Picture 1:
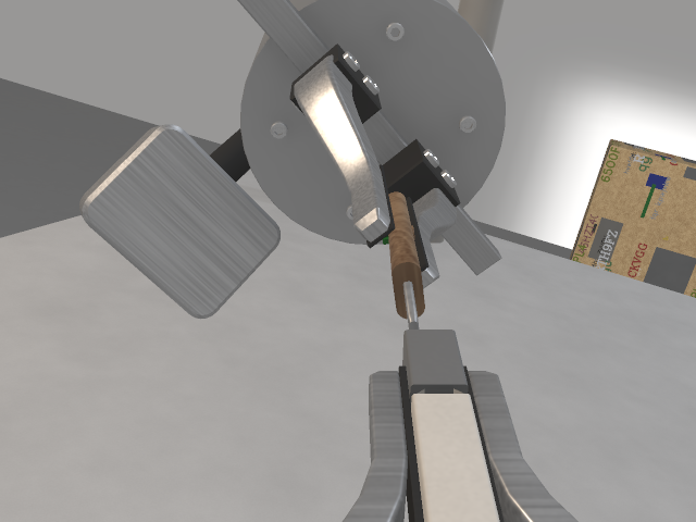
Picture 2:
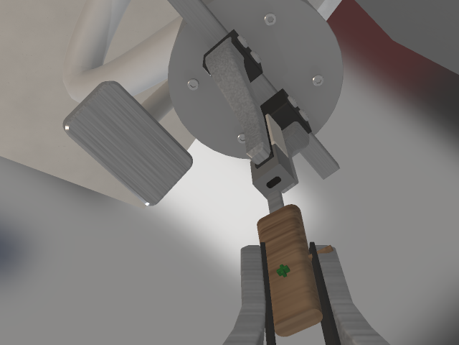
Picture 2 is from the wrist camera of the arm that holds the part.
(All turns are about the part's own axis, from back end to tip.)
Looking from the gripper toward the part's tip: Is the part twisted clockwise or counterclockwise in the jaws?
Counterclockwise
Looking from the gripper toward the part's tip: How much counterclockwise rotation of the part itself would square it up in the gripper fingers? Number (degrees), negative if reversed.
-32
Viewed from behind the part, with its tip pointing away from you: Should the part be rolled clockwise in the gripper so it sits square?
Yes
